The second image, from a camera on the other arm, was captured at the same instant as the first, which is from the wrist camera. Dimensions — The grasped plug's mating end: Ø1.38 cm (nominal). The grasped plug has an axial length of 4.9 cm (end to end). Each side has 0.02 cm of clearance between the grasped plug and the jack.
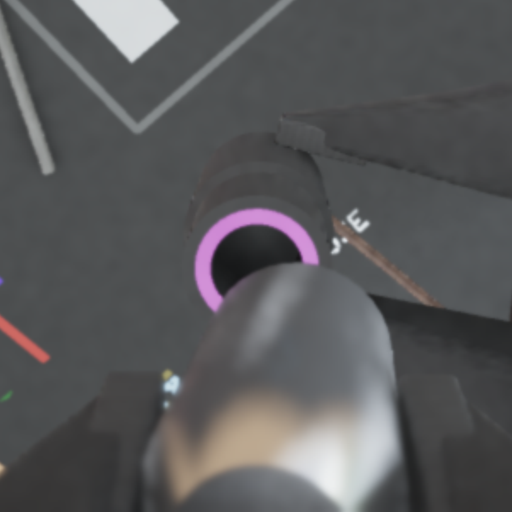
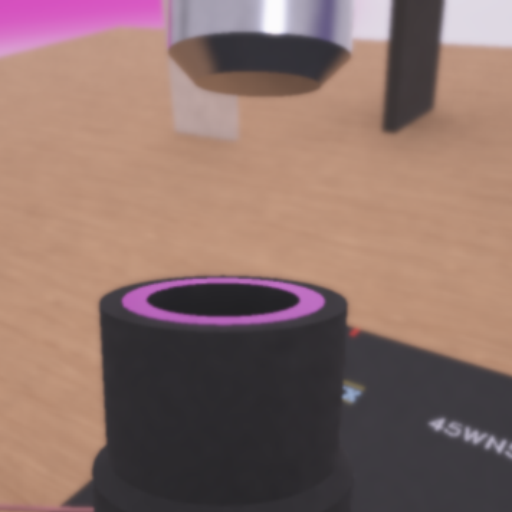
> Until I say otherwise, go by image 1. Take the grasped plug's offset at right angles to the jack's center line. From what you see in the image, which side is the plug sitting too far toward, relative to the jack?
The right
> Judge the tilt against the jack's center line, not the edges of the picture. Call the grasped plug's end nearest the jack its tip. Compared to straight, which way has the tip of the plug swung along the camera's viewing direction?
Away from the camera
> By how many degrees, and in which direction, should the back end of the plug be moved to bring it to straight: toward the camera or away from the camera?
4°, away from the camera
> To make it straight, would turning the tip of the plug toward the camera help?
Yes
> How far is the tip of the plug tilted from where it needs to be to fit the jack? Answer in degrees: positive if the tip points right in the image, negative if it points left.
+6°
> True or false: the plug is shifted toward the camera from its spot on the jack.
True
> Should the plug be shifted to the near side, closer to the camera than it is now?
No
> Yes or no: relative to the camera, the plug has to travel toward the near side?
No
